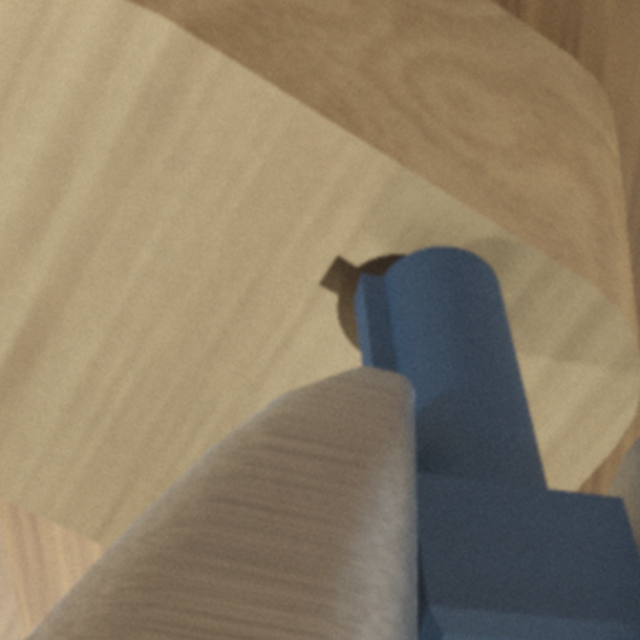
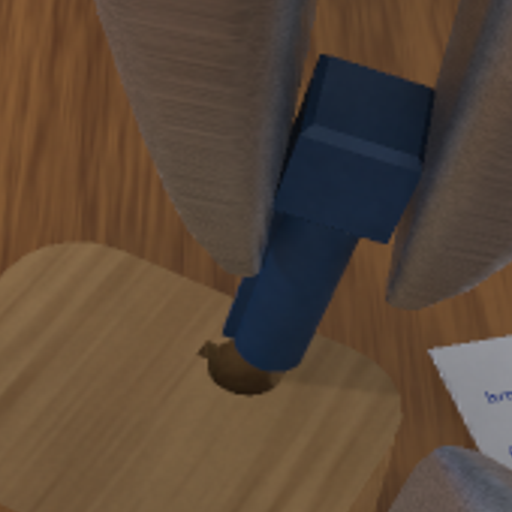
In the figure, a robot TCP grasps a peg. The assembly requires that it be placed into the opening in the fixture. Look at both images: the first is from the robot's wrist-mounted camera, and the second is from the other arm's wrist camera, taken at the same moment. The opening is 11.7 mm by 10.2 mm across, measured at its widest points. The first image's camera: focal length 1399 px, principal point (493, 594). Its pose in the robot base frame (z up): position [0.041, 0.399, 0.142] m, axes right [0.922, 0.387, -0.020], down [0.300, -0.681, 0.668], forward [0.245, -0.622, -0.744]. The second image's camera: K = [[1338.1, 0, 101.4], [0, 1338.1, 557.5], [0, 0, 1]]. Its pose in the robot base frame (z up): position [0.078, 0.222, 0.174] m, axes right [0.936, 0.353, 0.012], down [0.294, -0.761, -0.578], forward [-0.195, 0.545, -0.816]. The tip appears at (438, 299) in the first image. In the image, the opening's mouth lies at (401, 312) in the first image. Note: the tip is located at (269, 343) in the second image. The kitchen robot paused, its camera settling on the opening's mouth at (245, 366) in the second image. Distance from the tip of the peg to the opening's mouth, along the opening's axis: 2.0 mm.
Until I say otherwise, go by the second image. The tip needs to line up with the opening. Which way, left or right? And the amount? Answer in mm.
Left, 2.6 mm
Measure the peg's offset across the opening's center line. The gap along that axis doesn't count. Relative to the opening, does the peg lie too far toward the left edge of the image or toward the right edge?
It lies too far toward the right edge.
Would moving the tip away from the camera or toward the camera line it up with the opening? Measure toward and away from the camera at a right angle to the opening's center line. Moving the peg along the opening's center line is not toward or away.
Toward
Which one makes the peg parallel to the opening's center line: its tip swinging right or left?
Right
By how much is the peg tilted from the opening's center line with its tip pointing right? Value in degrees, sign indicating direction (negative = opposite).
-9.9
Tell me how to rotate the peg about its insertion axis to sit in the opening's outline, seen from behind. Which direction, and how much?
Clockwise, 17.8 degrees
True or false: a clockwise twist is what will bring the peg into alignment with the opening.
True
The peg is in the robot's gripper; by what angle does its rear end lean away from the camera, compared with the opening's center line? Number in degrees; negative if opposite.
-3.5
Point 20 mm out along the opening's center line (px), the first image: (381, 464)
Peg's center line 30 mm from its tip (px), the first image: (491, 583)
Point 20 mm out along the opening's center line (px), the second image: (262, 249)
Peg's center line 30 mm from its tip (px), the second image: (343, 173)
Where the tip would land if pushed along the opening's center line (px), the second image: (267, 353)
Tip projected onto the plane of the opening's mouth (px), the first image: (440, 287)
